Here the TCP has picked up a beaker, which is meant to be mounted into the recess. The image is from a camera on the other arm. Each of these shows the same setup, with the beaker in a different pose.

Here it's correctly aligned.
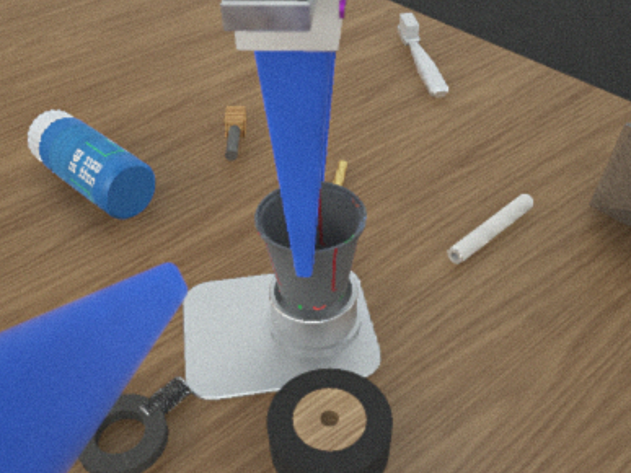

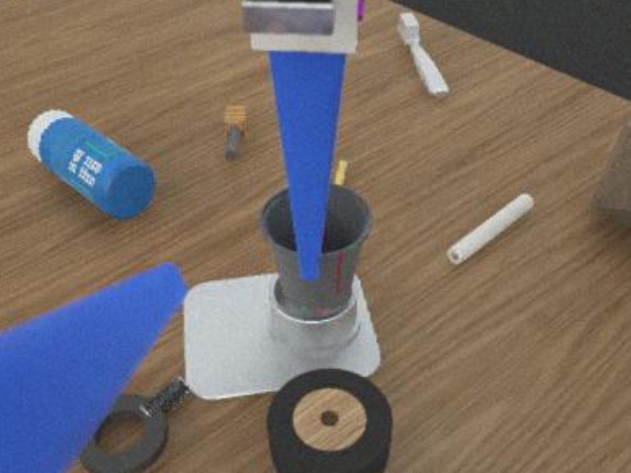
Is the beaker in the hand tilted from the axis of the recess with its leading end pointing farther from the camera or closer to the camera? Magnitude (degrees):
Farther, 1°
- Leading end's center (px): (316, 286)
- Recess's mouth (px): (313, 288)
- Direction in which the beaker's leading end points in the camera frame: [0.03, 0.67, 0.74]

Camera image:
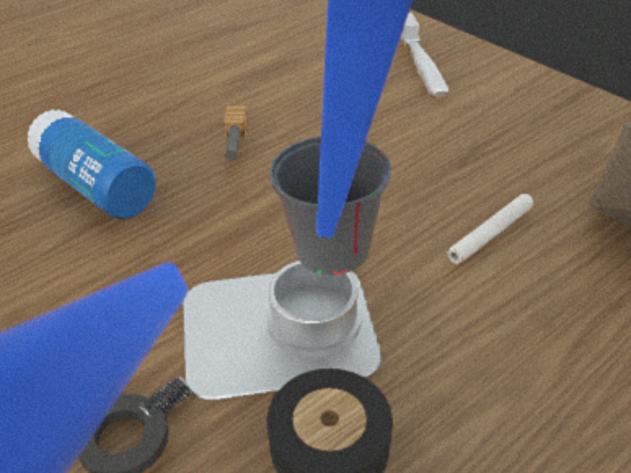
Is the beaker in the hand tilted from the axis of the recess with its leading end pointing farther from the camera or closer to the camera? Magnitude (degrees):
0°
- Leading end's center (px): (332, 249)
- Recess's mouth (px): (313, 288)
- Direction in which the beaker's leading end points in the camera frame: [0.06, 0.69, 0.73]

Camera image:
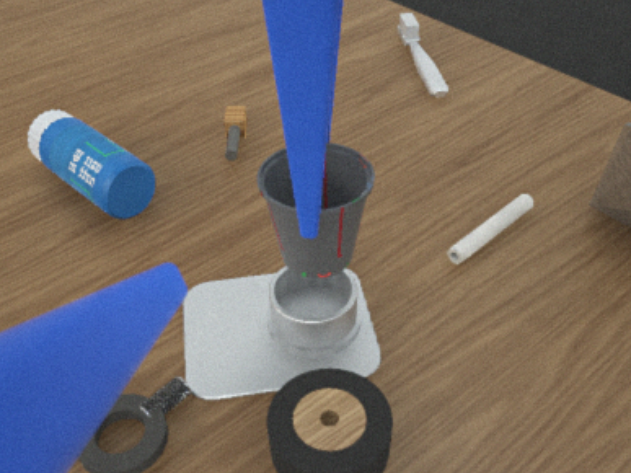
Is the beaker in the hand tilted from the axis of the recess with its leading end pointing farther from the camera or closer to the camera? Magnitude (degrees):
0°
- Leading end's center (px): (317, 253)
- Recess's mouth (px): (313, 288)
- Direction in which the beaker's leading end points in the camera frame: [0.03, 0.69, 0.73]

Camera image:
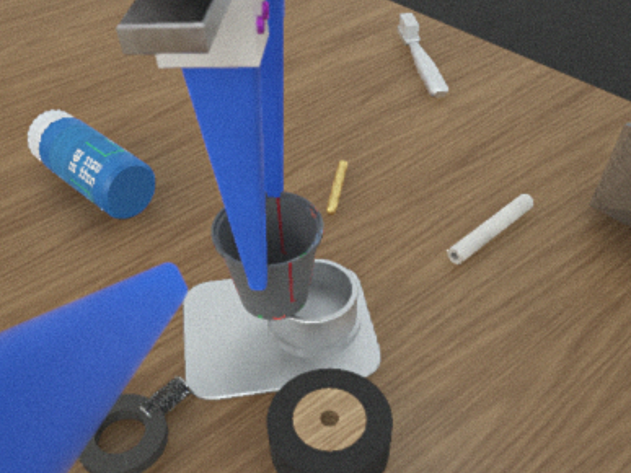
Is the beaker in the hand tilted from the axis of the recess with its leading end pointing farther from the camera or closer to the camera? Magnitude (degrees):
Farther, 2°
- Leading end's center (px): (274, 294)
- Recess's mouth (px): (313, 288)
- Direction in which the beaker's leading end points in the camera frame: [0.04, 0.66, 0.75]

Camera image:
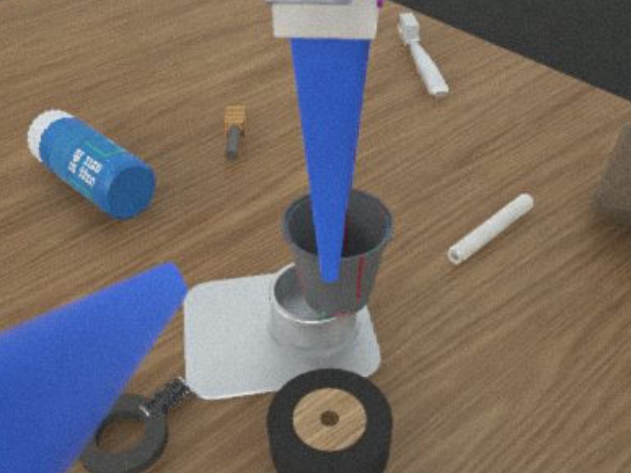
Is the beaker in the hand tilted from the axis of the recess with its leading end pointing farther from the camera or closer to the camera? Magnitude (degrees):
0°
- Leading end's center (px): (337, 291)
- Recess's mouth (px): (313, 288)
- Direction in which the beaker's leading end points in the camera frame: [0.04, 0.68, 0.73]

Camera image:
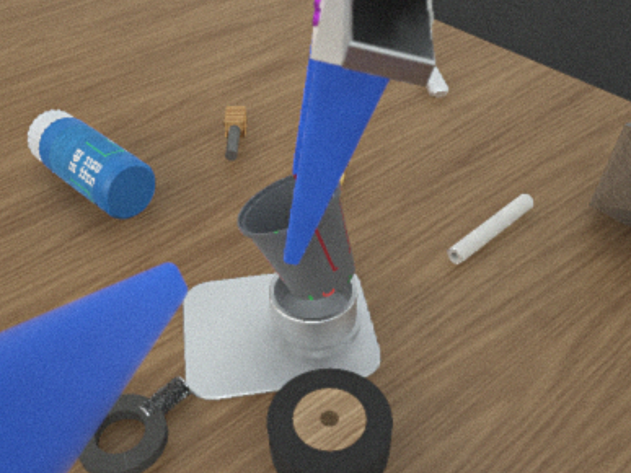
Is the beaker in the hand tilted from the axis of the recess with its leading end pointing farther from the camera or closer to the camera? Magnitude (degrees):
Closer, 10°
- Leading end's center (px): (322, 277)
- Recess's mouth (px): (313, 288)
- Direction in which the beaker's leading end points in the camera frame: [0.37, 0.74, 0.56]

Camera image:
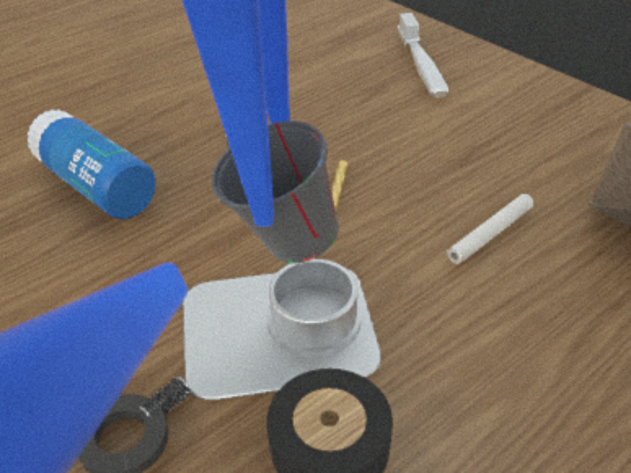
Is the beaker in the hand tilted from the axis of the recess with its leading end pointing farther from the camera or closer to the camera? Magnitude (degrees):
Farther, 4°
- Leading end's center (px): (303, 234)
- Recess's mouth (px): (313, 288)
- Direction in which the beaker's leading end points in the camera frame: [0.33, 0.58, 0.74]
